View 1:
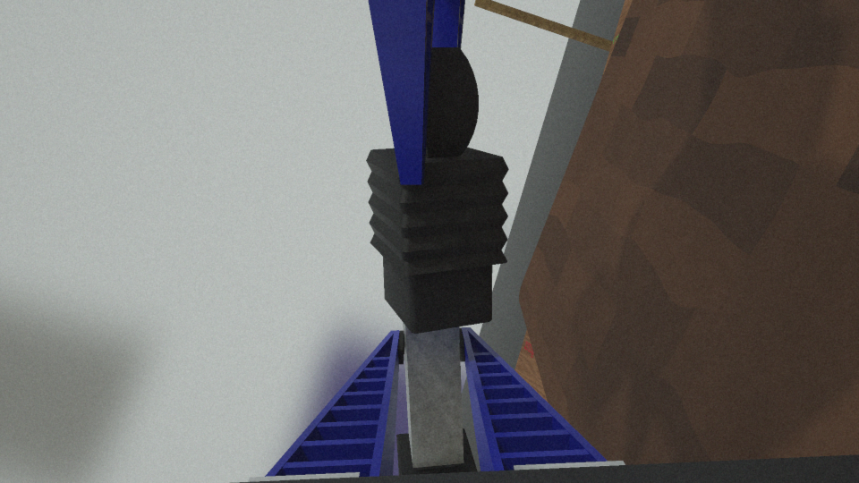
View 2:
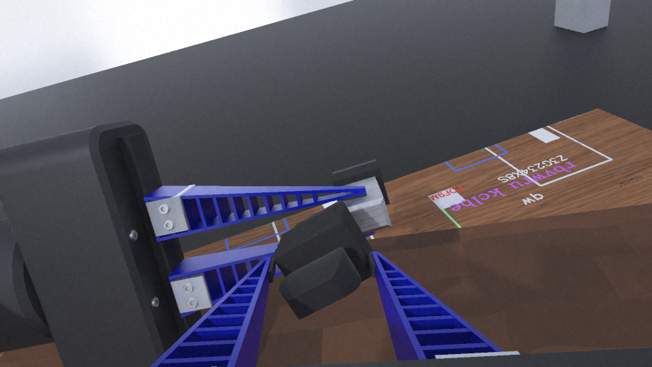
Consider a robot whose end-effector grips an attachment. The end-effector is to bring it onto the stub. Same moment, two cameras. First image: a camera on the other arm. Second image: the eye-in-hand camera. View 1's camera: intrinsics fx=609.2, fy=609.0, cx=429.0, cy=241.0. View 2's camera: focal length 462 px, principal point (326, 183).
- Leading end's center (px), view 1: (435, 309)
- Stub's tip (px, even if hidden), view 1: (428, 292)
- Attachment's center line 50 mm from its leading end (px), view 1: (432, 112)
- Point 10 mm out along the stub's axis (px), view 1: (426, 258)
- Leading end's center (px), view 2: (329, 231)
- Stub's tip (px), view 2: (367, 218)
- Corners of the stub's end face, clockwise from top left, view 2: (347, 212), (380, 203), (387, 224), (354, 234)
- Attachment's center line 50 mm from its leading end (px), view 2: (320, 279)
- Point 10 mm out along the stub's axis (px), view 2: (369, 225)
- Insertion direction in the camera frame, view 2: [0.02, -0.21, 0.98]
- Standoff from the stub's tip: 1.0 mm
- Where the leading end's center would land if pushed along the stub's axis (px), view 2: (329, 230)
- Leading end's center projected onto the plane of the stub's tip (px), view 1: (435, 312)

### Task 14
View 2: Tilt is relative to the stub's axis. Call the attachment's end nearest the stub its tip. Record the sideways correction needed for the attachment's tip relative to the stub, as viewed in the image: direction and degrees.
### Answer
Left, 3.0°

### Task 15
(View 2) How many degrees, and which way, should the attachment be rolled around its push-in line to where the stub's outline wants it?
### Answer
13.5° clockwise.

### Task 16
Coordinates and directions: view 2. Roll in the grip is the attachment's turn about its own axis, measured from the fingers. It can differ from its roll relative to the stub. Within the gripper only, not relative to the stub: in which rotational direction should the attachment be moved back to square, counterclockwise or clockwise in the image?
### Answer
Clockwise

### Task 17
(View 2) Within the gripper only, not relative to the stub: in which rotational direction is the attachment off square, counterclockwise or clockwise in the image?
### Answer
Counterclockwise

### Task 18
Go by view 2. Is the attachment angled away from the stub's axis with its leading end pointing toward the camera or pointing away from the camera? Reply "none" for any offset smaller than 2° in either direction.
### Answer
none

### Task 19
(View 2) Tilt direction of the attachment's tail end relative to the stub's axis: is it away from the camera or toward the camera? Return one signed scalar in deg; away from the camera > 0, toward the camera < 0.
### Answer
+1.6

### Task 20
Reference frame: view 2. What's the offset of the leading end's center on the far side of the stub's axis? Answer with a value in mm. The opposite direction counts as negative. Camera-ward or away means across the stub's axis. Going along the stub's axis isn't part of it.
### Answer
+4.1
